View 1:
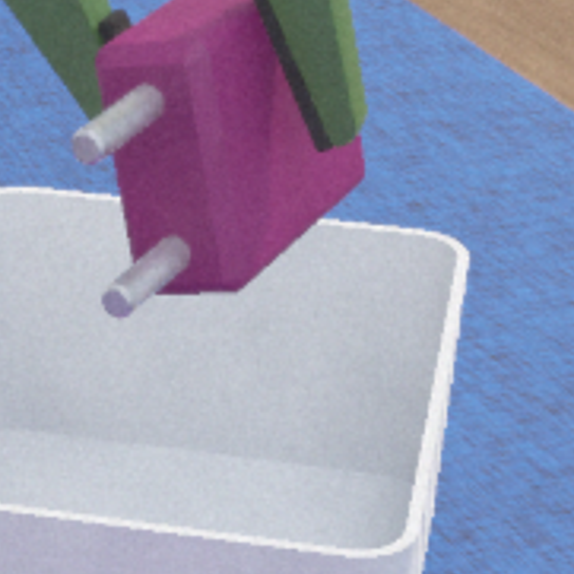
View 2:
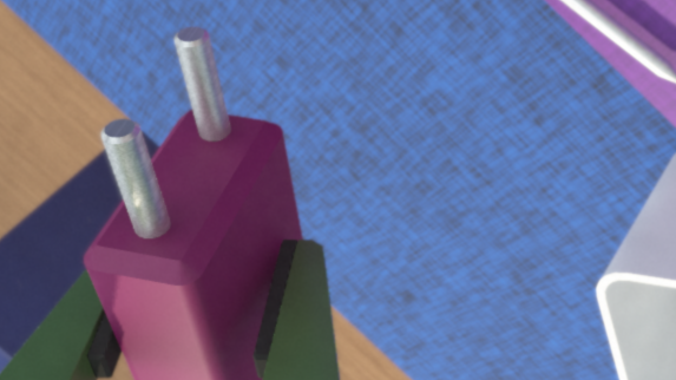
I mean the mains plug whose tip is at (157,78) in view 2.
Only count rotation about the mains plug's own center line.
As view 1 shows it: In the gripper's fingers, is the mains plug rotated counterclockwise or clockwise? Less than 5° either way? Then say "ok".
Clockwise
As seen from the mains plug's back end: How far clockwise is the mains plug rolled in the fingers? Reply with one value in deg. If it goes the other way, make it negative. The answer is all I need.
-13
